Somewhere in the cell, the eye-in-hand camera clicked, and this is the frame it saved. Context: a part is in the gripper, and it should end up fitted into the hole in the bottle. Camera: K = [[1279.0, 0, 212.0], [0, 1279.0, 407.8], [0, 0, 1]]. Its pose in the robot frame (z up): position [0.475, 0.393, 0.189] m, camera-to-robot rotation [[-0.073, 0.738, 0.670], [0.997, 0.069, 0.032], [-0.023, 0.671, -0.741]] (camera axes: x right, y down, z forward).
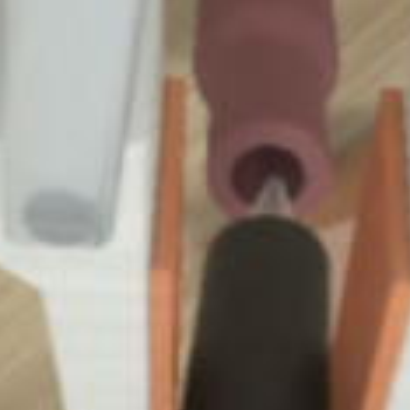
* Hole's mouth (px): (267, 177)
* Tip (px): (274, 183)
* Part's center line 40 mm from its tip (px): (258, 369)
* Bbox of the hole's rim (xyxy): [229, 144, 306, 210]
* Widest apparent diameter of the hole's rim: 76 px
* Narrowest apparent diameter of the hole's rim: 65 px
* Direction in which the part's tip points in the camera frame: [0.08, -0.60, 0.80]
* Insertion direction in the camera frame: [0.02, -0.67, 0.74]
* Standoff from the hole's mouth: 0 mm
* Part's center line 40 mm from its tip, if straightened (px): (279, 399)
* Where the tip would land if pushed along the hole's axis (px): (274, 182)
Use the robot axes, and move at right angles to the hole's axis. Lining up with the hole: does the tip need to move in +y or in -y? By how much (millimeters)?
-y, 1 mm
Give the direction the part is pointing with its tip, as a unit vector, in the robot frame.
[0.09, 0.06, -0.99]
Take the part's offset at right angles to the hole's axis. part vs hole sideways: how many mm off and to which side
1 mm, right
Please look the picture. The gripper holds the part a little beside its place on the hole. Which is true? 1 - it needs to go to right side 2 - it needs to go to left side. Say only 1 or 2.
2
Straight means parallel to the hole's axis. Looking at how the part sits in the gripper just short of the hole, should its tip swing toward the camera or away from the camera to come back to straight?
Its tip should swing 6° toward the camera.
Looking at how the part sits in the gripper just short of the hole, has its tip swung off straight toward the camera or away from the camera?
Its tip has swung 6° away from the camera.
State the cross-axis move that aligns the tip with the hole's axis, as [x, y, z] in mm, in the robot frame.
[-0.6, -0.9, 0.0]
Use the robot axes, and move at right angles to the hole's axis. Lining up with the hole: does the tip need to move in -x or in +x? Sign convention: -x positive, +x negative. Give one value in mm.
1
